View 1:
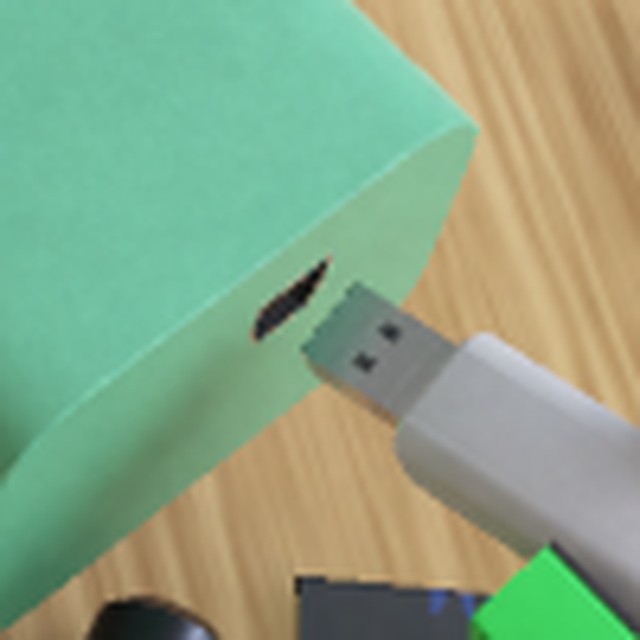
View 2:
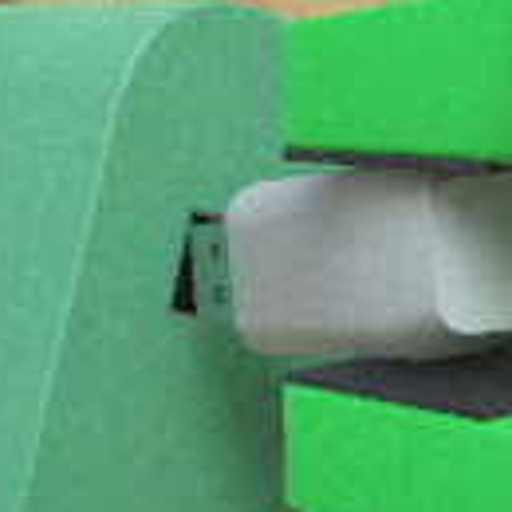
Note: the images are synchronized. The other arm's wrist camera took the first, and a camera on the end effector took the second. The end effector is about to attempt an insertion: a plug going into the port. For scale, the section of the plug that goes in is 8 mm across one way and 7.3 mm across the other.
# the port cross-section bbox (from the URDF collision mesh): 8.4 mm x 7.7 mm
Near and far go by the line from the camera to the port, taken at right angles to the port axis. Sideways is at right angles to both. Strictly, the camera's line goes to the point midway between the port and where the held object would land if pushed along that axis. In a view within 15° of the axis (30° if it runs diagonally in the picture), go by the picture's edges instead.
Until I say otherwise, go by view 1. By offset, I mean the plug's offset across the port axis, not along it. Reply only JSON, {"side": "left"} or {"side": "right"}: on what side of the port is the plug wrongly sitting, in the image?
{"side": "right"}

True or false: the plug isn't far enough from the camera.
True

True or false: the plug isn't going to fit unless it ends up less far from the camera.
False

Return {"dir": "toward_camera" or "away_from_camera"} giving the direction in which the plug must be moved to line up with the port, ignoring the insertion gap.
{"dir": "away_from_camera"}

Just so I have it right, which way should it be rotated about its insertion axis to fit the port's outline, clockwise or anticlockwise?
Clockwise

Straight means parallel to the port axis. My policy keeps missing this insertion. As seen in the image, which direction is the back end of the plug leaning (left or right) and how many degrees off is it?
Right, 11 degrees

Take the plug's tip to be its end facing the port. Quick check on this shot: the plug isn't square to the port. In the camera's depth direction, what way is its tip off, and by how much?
Away from the camera, 16°

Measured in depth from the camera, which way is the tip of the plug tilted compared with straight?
Away from the camera
